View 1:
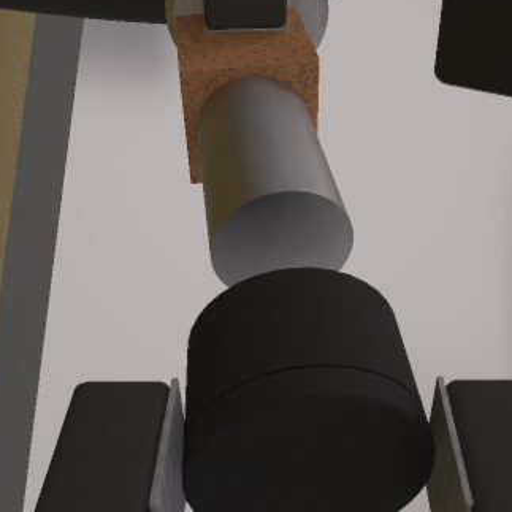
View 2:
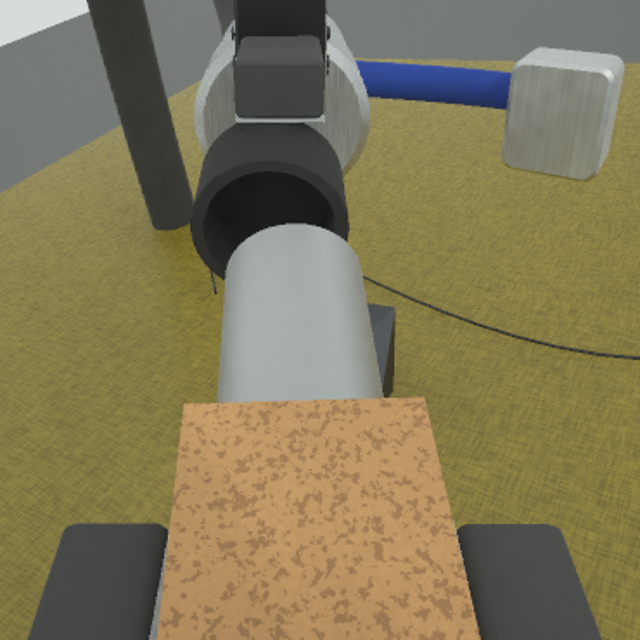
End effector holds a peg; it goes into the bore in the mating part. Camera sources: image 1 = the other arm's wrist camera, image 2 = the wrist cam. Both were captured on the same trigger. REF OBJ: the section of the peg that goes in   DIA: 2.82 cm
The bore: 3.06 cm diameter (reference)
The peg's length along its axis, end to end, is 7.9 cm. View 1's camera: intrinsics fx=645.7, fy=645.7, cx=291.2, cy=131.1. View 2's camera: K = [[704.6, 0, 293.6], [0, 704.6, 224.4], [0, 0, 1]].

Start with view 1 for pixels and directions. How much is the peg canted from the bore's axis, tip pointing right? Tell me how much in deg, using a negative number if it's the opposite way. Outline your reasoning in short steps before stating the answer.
Tip at (283, 248)
50 mm back along its center line: (250, 115)
If it were straight, that would be at (265, 118)
The difference has a component of 14.5 px left
At about 3.87 px/mm, that's 14.5 / 3.87 = 3.7 mm
Its tail end leans asin(3.7 / 50) = 4° that way, so its tip points right
=> 4

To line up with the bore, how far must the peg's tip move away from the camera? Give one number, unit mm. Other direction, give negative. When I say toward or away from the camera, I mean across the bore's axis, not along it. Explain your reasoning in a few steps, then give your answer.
View 1: tip at (283, 248), bore at (293, 343)
View 2: tip at (293, 278), bore at (269, 230)
Let g be the gap along the axis, d the offset away from view 1's camera, and s the offset to the right in view 1
s ≈ 0.4 mm
In view 1 it looks 17.7 mm out along the axis: 0.77 g - 0.64 d = 17.7
In view 2 it looks 5.3 mm across the axis (right is positive): -1.0 d + 0.03 s = 5.3
Solving: g = 18.6 mm, d = -5.3 mm
=> 5.3

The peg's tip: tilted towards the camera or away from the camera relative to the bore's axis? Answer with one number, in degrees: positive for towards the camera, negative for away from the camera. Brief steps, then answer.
Tip at (283, 248)
50 mm back along its center line: (250, 115)
If it were straight, that would be at (265, 118)
The difference has a component of 5.4 px towards the camera
At about 3.33 px/mm, that's 5.4 / 3.33 = 1.6 mm
Its tail end leans asin(1.6 / 50) = 2° that way, so its tip points away from the camera
=> -2
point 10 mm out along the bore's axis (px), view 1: (288, 301)
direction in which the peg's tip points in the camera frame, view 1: [0.18, 0.54, -0.82]
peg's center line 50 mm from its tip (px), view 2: (304, 496)
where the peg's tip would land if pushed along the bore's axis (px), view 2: (293, 230)
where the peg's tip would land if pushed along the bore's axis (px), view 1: (293, 322)

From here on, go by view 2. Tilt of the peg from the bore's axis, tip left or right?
left

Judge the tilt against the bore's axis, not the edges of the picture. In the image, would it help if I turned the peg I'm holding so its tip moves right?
Yes
